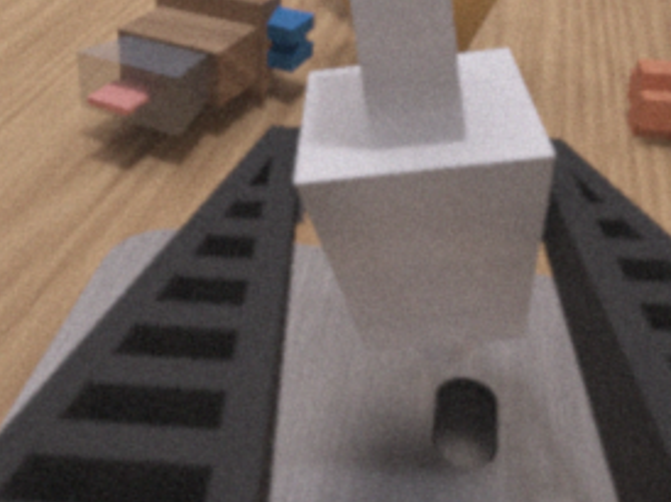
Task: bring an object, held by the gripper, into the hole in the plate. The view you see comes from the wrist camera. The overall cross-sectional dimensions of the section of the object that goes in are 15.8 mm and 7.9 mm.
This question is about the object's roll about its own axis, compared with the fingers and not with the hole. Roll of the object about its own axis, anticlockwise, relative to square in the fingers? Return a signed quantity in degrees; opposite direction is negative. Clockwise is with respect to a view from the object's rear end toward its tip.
-0.4
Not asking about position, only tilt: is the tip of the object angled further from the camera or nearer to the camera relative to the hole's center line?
nearer
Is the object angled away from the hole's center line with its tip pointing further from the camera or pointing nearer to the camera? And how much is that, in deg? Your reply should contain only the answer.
nearer, 2.6°
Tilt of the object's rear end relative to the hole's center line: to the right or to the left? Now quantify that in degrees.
left, 10.4°
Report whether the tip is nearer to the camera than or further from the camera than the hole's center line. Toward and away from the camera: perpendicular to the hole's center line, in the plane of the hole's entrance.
further
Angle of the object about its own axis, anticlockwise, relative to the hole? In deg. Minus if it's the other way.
7.3
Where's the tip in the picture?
[443, 332]
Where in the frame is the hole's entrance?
[465, 419]
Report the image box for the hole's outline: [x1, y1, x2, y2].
[436, 379, 494, 464]
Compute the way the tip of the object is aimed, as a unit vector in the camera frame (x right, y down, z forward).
[0.16, 0.94, 0.29]
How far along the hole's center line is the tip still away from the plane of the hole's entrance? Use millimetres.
12.1 mm
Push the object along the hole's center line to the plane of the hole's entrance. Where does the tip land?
[437, 397]
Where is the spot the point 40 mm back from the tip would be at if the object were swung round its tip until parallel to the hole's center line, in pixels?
[464, 81]
